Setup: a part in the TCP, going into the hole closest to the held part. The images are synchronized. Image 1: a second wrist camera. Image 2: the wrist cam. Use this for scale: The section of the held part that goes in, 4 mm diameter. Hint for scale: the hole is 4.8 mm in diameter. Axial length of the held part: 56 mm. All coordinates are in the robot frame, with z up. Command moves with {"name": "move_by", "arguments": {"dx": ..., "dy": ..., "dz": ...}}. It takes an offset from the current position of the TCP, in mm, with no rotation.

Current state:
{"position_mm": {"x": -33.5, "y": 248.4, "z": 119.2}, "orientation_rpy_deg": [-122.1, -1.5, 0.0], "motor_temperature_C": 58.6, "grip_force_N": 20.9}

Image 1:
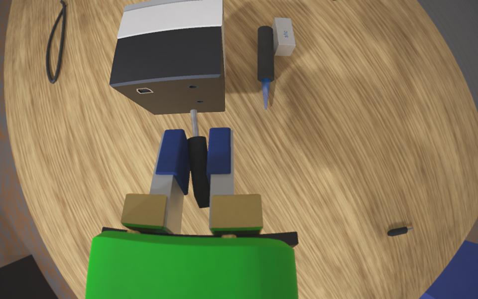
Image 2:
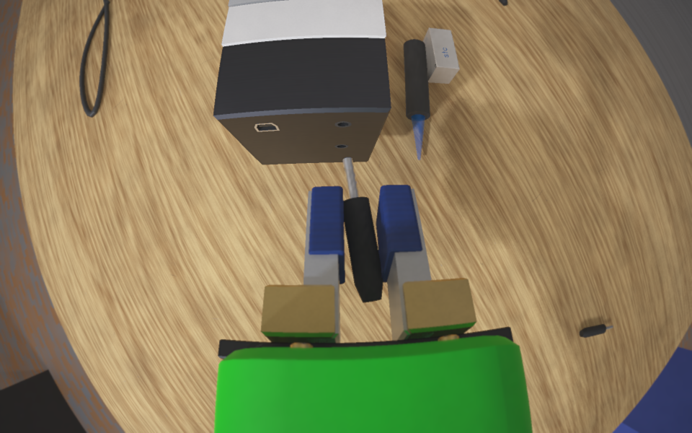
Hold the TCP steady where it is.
{"name": "move_by", "arguments": {"dx": 0.0, "dy": 0.0, "dz": 0.0}}
